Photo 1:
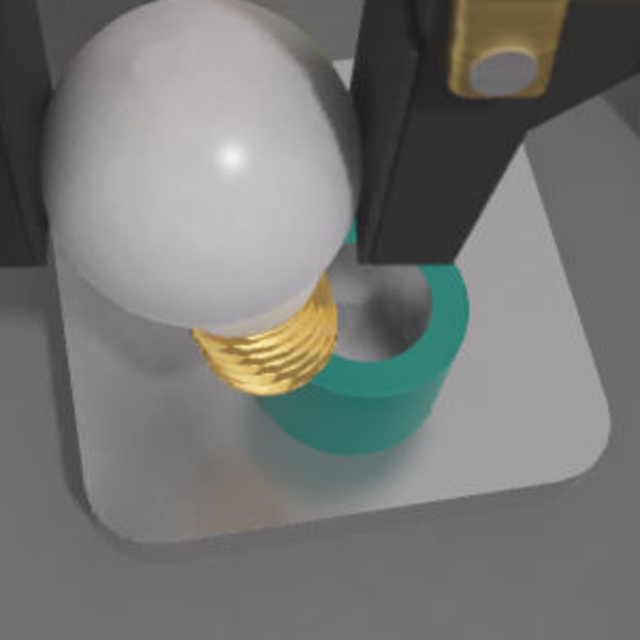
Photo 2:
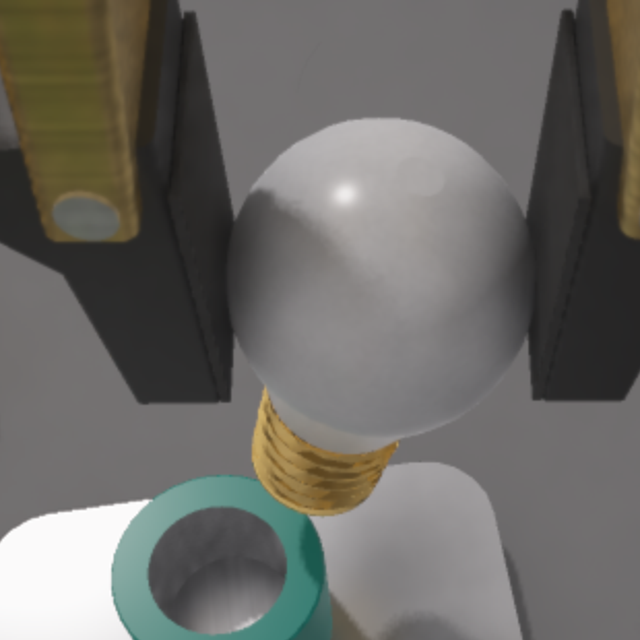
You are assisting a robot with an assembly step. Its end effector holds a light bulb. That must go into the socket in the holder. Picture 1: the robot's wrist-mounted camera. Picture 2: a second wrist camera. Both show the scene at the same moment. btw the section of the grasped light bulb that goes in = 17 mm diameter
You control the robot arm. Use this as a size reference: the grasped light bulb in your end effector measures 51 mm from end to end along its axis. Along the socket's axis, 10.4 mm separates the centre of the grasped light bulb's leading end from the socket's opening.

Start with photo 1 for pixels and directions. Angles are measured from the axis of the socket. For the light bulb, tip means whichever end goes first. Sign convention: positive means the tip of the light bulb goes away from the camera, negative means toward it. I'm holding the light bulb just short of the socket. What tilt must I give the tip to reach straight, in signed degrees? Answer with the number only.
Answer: -3
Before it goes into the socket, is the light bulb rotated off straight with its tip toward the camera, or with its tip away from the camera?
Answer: It's rotated with its tip away from the camera.
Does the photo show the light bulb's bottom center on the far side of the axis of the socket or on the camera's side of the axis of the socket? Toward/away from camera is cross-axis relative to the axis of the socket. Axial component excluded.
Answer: Camera's side
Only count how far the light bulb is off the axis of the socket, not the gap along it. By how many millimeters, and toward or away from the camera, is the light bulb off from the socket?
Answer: 13.0 mm toward the camera.
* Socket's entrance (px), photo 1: (364, 300)
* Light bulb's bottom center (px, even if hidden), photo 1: (271, 335)
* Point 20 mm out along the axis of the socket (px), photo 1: (386, 217)
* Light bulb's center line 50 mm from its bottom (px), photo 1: (160, 66)
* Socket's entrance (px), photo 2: (217, 568)
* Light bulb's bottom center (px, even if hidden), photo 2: (316, 459)
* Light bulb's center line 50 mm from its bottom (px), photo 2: (419, 180)
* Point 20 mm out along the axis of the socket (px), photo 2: (192, 500)
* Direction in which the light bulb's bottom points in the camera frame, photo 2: [-0.24, 0.40, 0.89]
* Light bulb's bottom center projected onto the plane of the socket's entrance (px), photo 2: (320, 496)
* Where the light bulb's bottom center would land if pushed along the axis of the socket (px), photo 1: (267, 371)
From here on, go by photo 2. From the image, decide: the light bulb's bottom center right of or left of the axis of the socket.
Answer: Right
